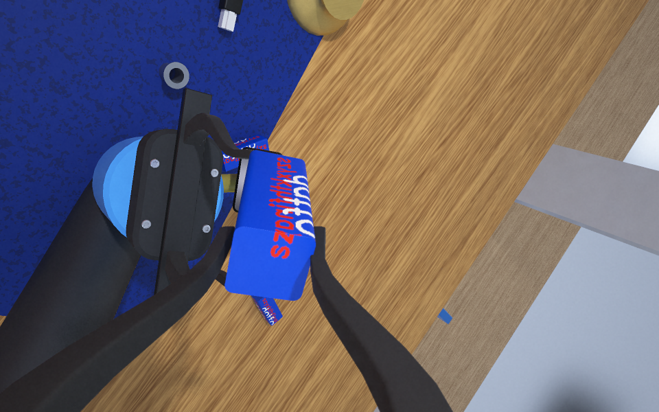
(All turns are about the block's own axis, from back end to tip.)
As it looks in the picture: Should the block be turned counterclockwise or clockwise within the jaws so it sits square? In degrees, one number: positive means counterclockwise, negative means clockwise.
14
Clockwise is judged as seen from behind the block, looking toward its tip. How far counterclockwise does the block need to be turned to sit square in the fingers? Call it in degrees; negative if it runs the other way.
14
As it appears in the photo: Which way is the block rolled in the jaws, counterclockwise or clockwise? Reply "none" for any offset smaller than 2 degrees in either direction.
clockwise
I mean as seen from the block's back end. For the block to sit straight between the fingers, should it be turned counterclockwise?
yes
